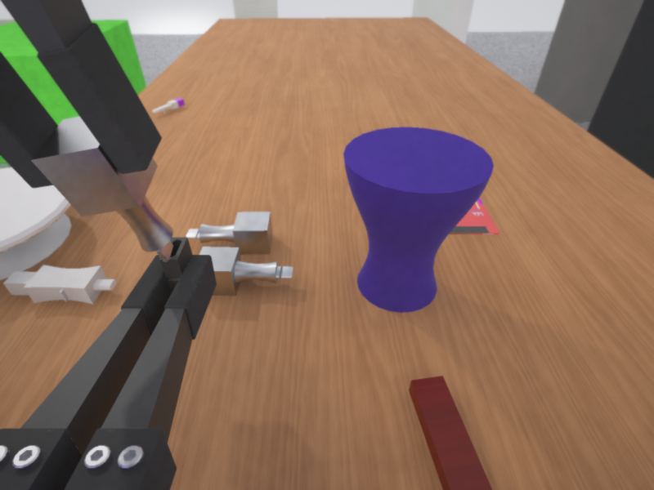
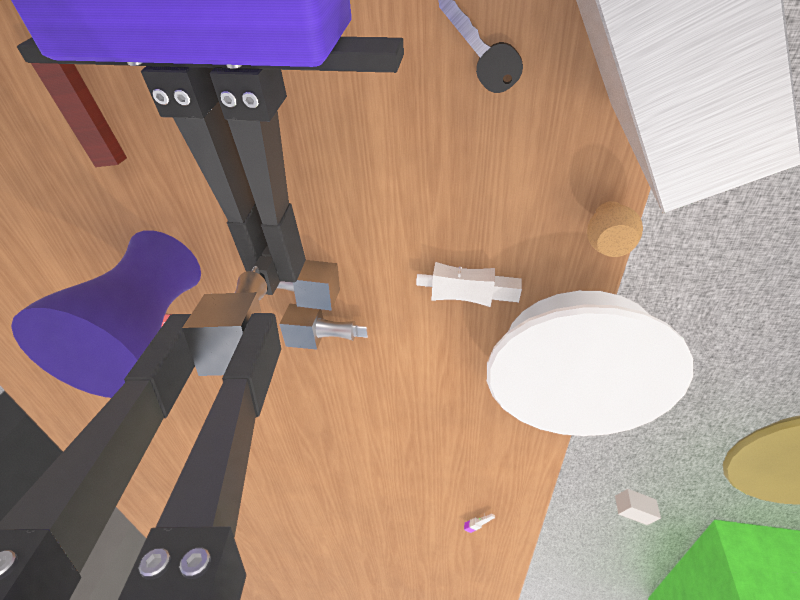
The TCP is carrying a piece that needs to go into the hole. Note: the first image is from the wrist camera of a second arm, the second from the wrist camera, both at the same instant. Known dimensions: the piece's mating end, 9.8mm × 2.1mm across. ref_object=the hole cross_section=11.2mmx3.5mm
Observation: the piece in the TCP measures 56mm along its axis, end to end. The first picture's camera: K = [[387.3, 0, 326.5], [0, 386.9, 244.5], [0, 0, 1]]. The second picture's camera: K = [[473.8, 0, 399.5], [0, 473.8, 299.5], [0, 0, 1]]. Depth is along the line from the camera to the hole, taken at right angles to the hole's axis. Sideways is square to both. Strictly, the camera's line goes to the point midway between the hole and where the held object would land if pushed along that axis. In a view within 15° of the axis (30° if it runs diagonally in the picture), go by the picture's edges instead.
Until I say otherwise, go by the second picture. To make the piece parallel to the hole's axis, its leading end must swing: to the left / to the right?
Right

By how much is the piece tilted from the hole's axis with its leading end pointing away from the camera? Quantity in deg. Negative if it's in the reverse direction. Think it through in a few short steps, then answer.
Leading end at [257, 275]
50 mm back along its center line: [224, 341]
If it were straight, that would be at [206, 355]
The difference has a component of 17.8 px nearer to the camera
At about 1.58 px/mm, that's 17.8 / 1.58 = 11.3 mm
Its tail end leans asin(11.3 / 50) = 13° that way, so its leading end points further from the camera
So: 13

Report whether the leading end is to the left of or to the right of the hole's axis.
Left

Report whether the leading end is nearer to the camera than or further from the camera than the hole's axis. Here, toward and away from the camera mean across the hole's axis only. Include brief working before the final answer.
The second picture: leading end at [257, 275], hole at [262, 282]
The first picture: leading end at [168, 253], hole at [174, 247]
Let g be the gap along the axis, d the offset away from the second picture's camera, and s the offset to the right in the second picture
s ≈ -3.5 mm
In the second picture it looks -1.9 mm out along the axis: 0.72 g + 0.69 d + 0.01 s = -1.9
In the first picture it looks -2.6 mm across the axis (right is positive): 0.89 d - 0.46 s = -2.6
Solving: g = 1.9 mm, d = -4.7 mm
So: Nearer

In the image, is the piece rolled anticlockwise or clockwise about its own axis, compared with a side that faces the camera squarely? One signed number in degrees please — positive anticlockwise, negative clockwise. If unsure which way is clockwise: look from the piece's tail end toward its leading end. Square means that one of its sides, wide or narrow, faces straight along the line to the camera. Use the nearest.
33
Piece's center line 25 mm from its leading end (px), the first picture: [135, 208]
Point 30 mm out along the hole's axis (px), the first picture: [153, 185]
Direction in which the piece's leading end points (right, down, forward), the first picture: [0.17, 0.66, 0.73]
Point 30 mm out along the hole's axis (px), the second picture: [235, 326]
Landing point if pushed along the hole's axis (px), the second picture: [259, 272]
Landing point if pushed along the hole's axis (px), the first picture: [169, 257]
